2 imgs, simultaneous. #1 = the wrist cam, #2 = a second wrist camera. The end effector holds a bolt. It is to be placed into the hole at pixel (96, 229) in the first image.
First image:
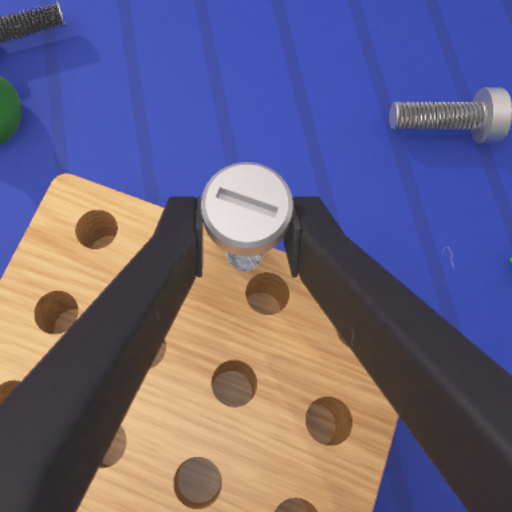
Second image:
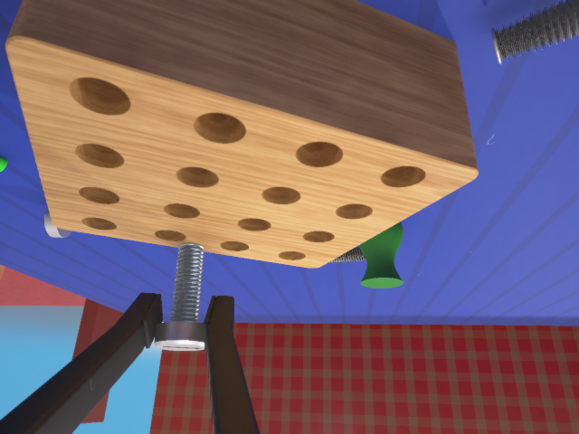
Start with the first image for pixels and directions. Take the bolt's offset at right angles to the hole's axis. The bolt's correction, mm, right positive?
-37.4 mm

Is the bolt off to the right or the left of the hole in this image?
The right

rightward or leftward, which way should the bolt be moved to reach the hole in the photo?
leftward

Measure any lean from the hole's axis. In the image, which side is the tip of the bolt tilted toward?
Right

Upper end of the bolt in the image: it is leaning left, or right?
left

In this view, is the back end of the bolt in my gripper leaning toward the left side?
Yes

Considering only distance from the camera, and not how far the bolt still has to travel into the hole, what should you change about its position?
Move it farther from the camera

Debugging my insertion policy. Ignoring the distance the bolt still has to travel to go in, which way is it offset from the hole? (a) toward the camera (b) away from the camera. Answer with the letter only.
a
